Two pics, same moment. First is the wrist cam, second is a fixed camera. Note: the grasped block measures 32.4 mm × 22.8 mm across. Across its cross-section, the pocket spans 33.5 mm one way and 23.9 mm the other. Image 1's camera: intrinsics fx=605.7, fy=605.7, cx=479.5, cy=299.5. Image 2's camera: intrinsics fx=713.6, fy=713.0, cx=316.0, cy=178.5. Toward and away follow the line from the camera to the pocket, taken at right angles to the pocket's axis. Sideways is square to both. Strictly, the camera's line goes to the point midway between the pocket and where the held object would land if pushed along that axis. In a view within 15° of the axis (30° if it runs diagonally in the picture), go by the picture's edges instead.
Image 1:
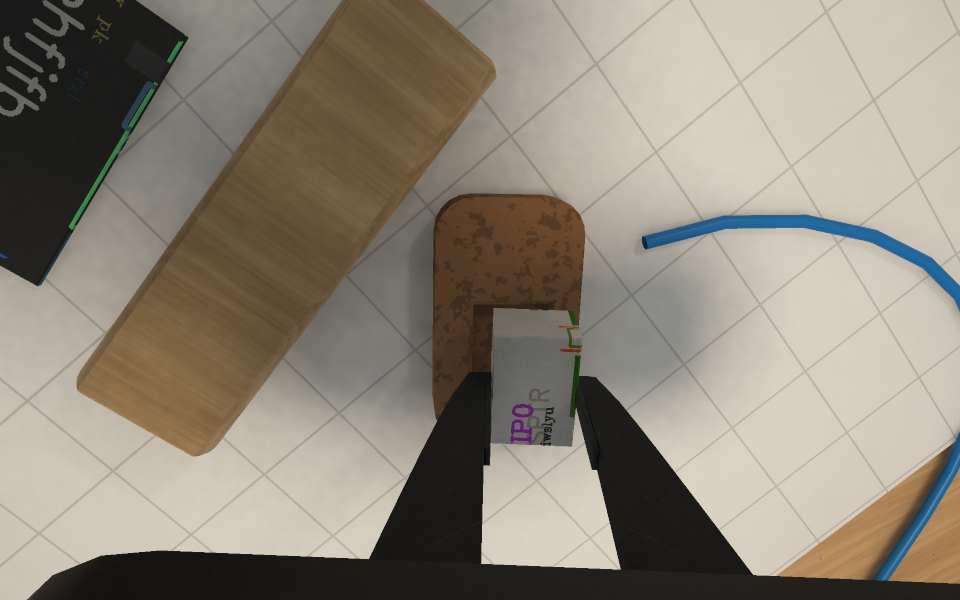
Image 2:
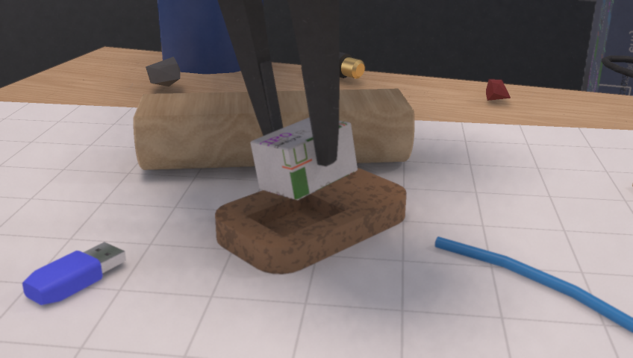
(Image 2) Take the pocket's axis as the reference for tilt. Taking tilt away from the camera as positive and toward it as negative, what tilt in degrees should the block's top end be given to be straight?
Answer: -3.1°

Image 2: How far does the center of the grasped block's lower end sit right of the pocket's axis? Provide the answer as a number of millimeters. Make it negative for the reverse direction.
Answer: 5

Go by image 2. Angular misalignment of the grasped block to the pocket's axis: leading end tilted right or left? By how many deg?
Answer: right, 9.3°
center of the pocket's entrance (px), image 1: (510, 356)
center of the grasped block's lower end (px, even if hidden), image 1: (529, 359)
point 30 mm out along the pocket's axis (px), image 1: (529, 395)
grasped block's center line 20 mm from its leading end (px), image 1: (534, 392)
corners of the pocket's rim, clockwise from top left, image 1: (474, 305), (549, 305), (544, 404), (471, 406)
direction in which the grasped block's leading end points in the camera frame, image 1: [0.02, -0.34, 0.94]
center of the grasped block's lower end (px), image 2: (309, 180)
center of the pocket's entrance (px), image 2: (296, 210)
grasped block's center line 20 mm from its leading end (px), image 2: (300, 132)
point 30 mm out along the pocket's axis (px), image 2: (296, 141)
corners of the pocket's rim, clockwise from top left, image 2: (245, 212), (307, 189), (346, 207), (283, 234)
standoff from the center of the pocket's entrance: 13 mm
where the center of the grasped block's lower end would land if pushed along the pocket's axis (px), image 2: (308, 210)
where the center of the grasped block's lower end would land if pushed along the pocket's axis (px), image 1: (521, 345)
